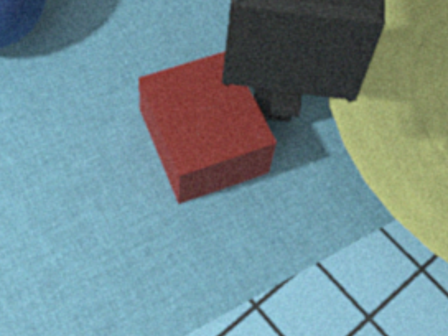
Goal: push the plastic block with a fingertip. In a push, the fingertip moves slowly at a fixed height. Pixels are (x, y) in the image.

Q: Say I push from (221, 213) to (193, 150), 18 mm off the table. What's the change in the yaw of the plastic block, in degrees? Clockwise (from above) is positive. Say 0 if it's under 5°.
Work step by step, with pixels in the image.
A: In the image, it goes mostly up.
The center of mass is at (204, 125).
The push's line passes left of the center of mass.
Pushing up, left of the center of mass, turns it clockwise.
Answer: 25
